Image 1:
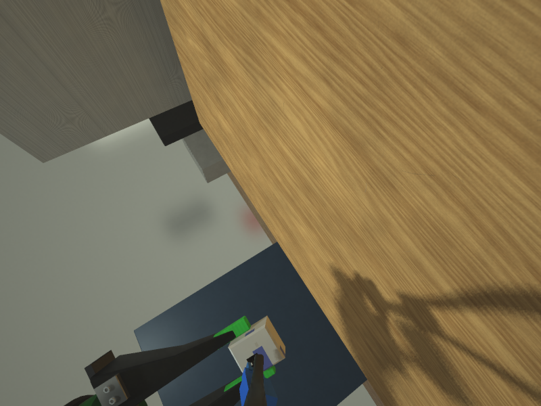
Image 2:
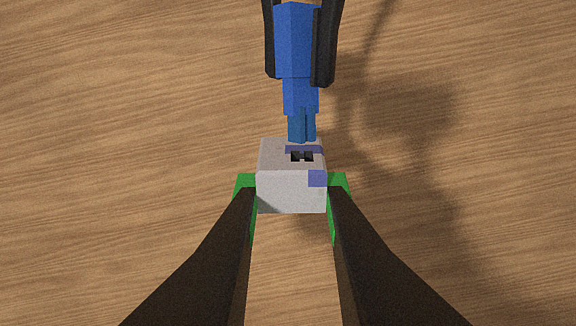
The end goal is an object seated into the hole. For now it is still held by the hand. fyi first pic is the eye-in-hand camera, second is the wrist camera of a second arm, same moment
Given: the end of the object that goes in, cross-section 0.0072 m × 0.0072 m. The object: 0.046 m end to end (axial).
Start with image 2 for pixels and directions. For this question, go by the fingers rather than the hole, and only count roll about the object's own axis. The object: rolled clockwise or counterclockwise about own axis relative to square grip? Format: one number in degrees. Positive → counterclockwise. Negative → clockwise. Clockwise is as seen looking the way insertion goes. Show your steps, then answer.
Across its leading end, its midline runs from (294, 142) to (309, 140)
Square in the fingers, that would run from (296, 143) to (307, 139)
So it's rolled about 16° clockwise
=> -16
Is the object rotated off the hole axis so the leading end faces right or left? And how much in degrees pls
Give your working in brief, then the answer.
Leading end at (301, 141)
30 mm back along its center line: (300, 55)
If it were straight, that would be at (302, 58)
The difference has a component of 2.2 px left
At about 3.0 px/mm, that's 2.2 / 3.0 = 0.7 mm
Its back end leans asin(0.7 / 30) = 1° that way, so its leading end points right
=> Right, 1 degree
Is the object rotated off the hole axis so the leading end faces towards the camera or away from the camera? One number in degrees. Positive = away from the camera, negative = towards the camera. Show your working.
If it were straight, the object would be seen about 63° from end-on
It's seen about 79° from end-on
Its back end leans 79 - 63 = 16° away from the camera, so its leading end points towards the camera
=> -16
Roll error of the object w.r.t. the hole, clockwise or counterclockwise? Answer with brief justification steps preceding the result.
Across its leading end, its midline runs from (294, 142) to (309, 140)
Matched to the hole, that would run from (292, 141) to (311, 141)
So it's rolled about 39° counterclockwise
=> Counterclockwise
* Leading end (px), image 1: (250, 369)
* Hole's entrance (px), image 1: (254, 361)
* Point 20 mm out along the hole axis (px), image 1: (251, 379)
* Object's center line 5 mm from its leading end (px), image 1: (251, 372)
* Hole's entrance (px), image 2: (301, 156)
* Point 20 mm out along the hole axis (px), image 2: (302, 106)
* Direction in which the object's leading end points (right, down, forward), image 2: [0.03, 0.97, 0.25]
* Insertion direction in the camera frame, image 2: [0.01, 0.87, 0.50]
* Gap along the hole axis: 7.3 mm
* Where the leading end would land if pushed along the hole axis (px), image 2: (301, 158)
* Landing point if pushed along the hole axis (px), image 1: (252, 363)
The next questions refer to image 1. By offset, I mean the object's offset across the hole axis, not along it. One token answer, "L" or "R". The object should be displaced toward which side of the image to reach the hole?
R
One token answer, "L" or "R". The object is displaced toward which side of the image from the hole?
L
